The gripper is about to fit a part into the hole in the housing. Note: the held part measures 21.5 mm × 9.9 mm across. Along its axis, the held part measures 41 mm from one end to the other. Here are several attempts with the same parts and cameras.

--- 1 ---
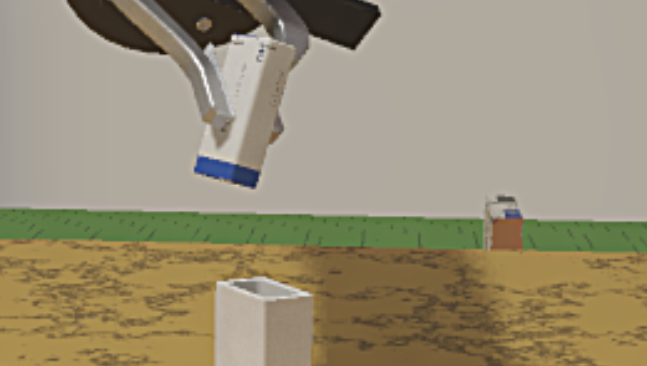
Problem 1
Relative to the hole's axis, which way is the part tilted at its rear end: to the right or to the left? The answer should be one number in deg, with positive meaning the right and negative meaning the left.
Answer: 15

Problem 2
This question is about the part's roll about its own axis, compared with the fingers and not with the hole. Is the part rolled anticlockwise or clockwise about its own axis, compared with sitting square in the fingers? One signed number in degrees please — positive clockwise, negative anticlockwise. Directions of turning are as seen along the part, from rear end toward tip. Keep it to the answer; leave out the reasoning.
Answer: 0

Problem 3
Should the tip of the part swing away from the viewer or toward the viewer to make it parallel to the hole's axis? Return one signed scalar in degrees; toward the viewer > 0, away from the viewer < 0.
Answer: -9

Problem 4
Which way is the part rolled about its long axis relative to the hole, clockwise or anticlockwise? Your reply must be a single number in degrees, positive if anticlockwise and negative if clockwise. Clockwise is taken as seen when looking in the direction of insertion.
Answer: 0

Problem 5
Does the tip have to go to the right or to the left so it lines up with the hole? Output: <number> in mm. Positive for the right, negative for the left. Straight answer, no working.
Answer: 11.1

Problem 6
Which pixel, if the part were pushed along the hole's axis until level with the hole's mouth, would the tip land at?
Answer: (223, 271)

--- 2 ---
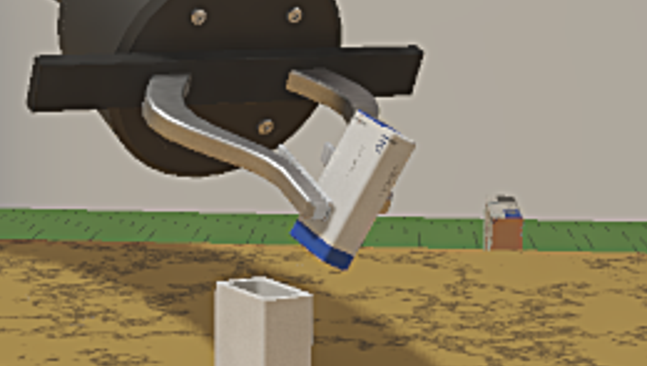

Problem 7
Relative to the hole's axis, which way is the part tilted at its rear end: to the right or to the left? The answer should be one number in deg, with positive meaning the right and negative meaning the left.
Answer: 28

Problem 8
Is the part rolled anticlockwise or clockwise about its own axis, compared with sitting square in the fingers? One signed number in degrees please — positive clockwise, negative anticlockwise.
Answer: 4

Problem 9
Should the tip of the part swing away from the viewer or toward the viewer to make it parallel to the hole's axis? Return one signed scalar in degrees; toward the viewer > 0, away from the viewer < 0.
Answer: -1

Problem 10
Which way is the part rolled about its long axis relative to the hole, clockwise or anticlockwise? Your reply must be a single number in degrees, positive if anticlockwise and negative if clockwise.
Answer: -1

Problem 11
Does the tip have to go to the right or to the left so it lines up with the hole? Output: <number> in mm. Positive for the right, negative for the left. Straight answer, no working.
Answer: -14.7

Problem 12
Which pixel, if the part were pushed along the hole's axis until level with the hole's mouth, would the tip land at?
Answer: (317, 270)

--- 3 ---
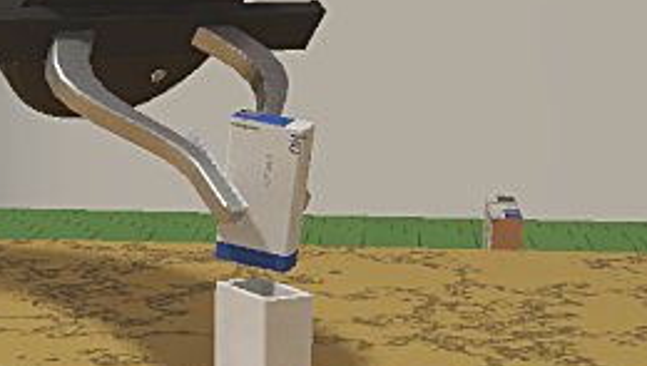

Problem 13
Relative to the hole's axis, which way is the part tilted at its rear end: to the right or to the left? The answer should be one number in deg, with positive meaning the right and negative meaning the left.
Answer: 6

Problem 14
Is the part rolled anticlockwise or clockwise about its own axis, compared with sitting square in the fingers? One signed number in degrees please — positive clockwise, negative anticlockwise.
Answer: -30

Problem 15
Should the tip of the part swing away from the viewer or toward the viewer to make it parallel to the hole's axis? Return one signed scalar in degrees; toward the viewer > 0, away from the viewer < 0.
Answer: 7

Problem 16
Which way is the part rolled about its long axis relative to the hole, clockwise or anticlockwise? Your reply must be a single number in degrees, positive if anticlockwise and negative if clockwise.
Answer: 40

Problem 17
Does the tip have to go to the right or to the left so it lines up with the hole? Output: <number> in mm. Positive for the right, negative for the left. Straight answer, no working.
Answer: 2.3

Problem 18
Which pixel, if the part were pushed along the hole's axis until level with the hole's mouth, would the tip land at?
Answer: (255, 277)
